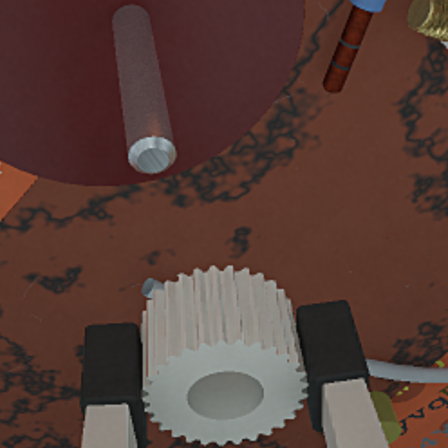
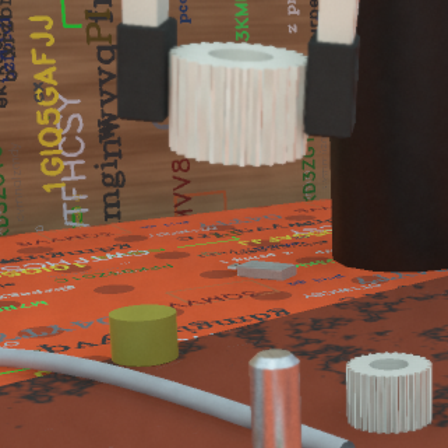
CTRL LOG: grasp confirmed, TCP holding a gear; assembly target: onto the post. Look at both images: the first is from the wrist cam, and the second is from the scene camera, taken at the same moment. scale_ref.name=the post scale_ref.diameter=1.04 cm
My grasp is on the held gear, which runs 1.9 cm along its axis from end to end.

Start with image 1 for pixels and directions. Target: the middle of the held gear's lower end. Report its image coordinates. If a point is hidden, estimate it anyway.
(217, 321)
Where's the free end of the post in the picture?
(153, 160)
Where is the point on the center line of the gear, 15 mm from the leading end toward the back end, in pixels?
(223, 380)
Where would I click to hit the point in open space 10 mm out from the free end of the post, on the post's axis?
(158, 190)
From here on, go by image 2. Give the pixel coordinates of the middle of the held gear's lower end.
(238, 148)
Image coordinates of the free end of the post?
(273, 353)
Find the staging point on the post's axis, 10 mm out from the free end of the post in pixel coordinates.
(272, 306)
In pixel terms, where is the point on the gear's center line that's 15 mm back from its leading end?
(240, 74)
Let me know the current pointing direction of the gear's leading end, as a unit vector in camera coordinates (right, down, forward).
[-0.09, 0.92, 0.37]
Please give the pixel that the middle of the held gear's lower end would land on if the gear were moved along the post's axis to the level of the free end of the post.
(246, 344)
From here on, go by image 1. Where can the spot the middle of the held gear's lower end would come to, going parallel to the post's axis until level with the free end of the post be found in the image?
(186, 181)
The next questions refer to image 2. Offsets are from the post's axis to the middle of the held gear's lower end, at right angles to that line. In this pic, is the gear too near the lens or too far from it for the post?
Too far
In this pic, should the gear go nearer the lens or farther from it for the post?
Nearer
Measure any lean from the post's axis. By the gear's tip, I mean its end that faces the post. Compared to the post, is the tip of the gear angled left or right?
Left.
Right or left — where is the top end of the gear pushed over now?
It is pushed over to the right.
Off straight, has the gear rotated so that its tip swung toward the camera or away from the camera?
Away from the camera
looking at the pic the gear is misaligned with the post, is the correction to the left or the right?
to the right
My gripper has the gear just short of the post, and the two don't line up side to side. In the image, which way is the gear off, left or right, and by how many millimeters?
Left, 5.6 mm
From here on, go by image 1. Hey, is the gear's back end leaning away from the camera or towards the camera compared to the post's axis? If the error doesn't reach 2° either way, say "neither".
towards
